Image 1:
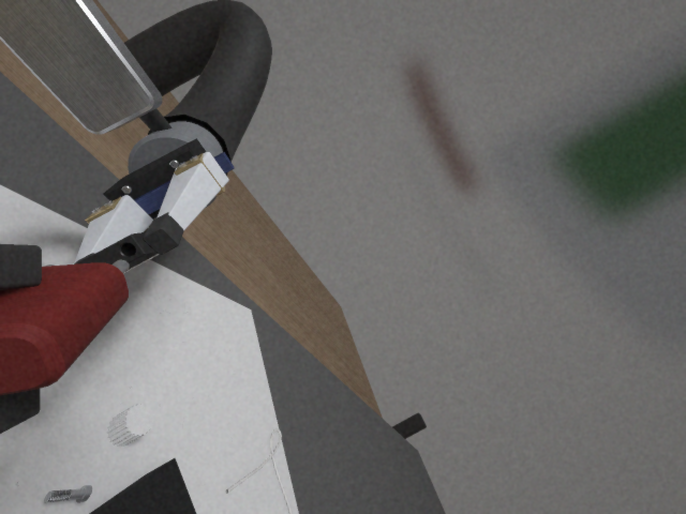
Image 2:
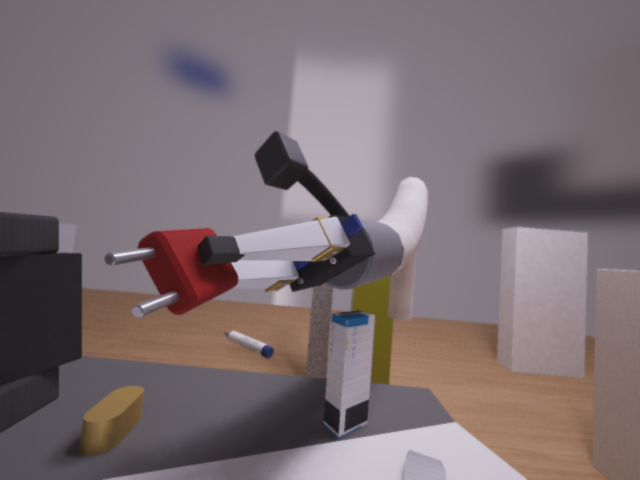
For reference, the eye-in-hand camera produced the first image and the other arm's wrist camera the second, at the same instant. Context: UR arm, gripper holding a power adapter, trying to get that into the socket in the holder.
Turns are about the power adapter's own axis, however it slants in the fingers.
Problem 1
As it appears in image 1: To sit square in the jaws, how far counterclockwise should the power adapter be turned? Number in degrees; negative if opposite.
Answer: -5
